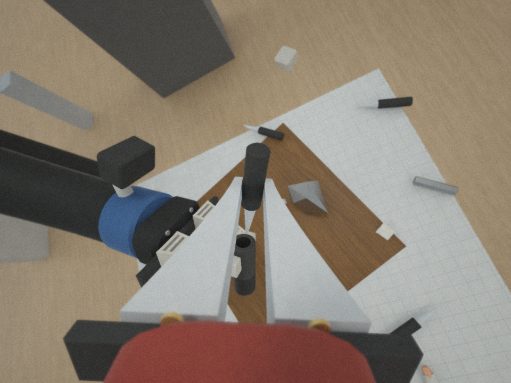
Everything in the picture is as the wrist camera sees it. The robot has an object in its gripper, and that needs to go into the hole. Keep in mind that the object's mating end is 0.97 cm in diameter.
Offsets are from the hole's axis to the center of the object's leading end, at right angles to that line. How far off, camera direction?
4 mm too far from the camera.
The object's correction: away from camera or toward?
Toward the camera.
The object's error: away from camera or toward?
Away from the camera.
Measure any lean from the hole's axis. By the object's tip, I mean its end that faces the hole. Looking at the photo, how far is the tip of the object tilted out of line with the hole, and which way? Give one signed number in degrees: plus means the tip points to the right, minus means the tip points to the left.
-5°
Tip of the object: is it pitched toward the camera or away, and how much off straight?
Away, 10°
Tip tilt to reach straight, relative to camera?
10° toward the camera.
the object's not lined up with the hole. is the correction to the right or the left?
to the left
